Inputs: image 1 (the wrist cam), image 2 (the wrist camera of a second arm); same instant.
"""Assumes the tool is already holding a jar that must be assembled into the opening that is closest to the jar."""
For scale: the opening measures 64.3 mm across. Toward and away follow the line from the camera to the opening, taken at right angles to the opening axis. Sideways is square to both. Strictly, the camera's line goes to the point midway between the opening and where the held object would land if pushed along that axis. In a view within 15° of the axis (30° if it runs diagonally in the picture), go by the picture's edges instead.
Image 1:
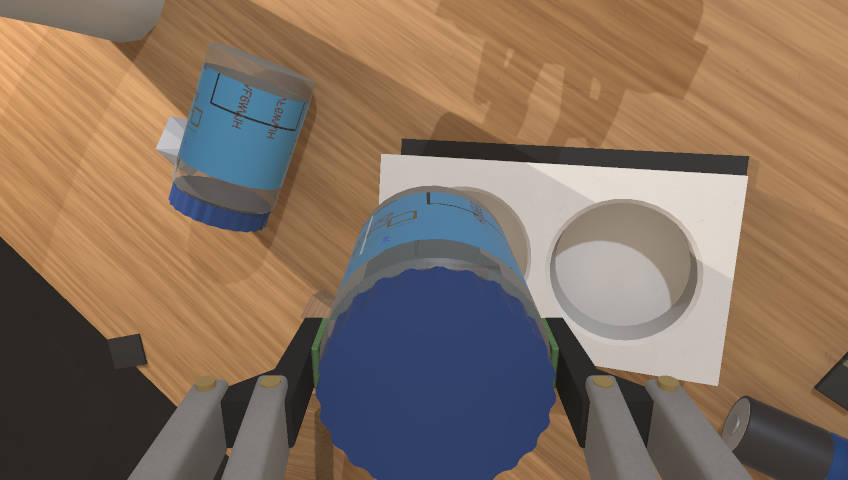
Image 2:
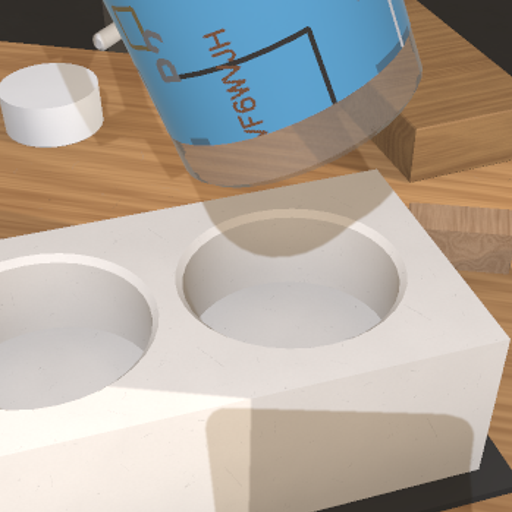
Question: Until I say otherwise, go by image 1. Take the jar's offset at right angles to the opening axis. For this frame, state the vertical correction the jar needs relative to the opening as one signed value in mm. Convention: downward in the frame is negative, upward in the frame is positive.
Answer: -5.1 mm
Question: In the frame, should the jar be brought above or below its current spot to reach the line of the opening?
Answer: Below
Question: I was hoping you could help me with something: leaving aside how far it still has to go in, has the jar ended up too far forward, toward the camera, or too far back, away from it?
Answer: forward
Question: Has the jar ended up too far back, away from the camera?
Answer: No
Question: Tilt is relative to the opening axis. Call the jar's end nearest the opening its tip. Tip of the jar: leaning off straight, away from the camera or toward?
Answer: Away
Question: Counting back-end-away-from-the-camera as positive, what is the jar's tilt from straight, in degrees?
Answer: -10.7 degrees
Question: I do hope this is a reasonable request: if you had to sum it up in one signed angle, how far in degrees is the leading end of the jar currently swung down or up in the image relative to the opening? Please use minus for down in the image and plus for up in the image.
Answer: +19.0°
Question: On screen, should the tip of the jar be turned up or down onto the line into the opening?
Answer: down
